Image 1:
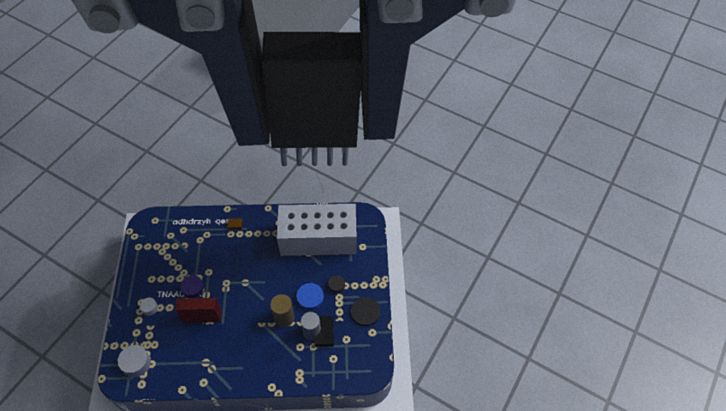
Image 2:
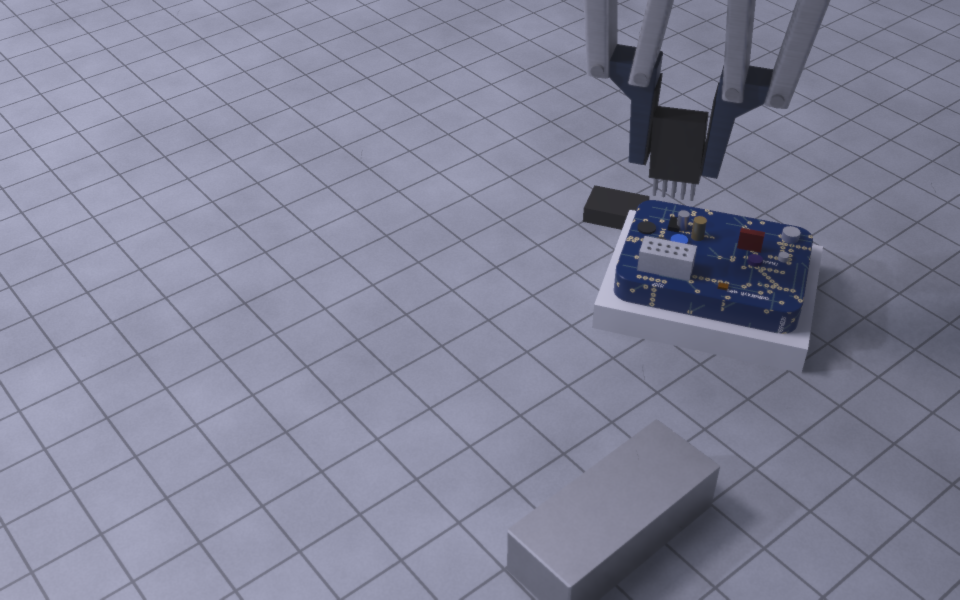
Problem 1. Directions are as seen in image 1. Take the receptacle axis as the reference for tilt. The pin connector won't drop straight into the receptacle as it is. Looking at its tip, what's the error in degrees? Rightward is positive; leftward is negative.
-2°

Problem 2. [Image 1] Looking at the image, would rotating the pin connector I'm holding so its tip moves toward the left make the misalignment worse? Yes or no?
Yes

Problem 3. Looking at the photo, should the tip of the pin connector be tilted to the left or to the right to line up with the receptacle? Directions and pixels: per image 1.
To the right.

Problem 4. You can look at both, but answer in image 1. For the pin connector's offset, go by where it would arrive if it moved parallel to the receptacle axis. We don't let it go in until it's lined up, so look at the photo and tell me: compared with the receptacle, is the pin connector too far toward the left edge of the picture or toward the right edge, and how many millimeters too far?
Toward the right edge, 0.9 mm

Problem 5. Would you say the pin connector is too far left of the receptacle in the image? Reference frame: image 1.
No

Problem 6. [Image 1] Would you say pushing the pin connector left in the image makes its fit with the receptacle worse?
No

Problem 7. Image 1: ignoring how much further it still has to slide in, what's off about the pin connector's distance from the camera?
it's too far
